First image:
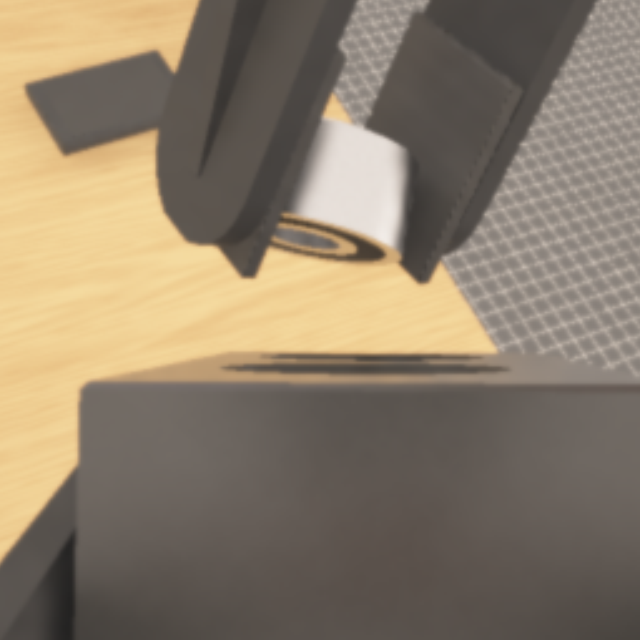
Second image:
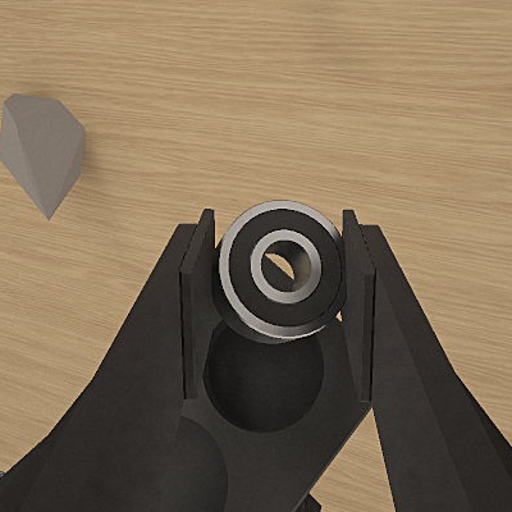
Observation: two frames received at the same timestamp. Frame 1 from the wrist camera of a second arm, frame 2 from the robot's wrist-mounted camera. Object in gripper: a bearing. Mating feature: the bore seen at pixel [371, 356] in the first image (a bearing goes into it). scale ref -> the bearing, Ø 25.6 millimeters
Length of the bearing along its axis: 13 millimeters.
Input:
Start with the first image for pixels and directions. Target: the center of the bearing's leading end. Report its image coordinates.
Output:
(303, 238)
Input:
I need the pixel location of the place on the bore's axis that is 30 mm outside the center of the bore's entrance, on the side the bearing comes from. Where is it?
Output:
(373, 101)
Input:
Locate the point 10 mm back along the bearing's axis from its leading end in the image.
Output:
(319, 165)
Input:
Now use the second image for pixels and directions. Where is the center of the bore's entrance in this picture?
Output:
(262, 365)
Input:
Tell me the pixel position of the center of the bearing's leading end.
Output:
(270, 277)
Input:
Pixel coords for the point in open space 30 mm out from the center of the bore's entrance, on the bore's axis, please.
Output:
(257, 354)
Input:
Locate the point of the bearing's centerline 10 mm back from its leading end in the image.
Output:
(283, 268)
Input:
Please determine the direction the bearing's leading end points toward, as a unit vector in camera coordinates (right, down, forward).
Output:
[-0.22, 0.38, 0.90]
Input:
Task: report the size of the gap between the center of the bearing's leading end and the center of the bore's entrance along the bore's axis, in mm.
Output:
15
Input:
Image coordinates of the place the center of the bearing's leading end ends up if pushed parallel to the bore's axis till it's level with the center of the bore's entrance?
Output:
(271, 290)
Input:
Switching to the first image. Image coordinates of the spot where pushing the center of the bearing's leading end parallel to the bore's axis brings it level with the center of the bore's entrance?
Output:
(302, 352)
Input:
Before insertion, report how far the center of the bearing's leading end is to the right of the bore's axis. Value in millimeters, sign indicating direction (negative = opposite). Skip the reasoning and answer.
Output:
-8
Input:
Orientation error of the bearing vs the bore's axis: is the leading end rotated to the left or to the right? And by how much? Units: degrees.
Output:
11 degrees left
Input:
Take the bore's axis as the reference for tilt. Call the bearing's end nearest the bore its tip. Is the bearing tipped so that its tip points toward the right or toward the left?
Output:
Its tip points toward the left.
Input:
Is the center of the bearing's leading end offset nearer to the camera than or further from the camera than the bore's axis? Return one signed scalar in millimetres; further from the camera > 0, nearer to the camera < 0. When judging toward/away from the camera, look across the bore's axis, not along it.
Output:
14
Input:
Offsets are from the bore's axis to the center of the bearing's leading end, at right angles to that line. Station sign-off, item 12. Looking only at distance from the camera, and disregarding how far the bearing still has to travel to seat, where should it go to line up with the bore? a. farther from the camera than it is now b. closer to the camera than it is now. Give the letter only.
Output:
b
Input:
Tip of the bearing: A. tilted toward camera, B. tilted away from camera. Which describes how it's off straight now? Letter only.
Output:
A
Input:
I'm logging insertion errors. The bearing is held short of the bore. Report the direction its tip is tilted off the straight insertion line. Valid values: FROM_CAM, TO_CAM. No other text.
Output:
TO_CAM
